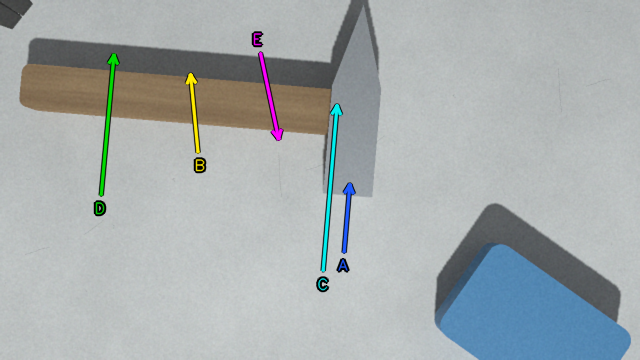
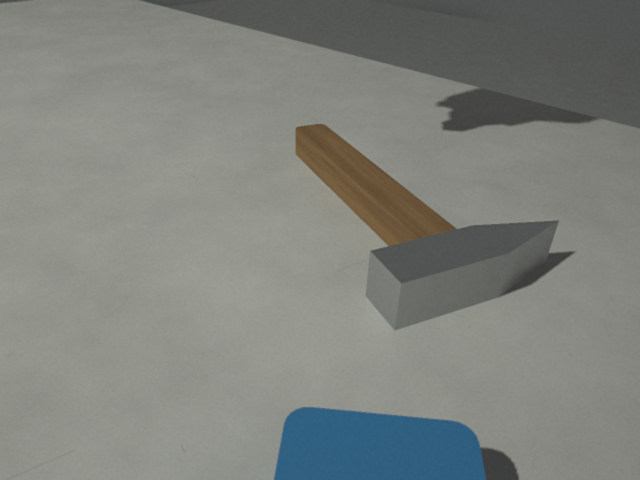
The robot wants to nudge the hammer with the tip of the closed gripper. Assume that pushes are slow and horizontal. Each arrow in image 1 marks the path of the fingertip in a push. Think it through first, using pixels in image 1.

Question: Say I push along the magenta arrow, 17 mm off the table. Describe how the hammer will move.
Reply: Center of mass: (336, 118)
Path: (260, 53) to (278, 138)
Looking along the push, its line passes 33 mm right of the center of mass.
Pushing on the right turns it counterclockwise.
Answer: It slides, and turns counterclockwise by about 40° (seen from above).
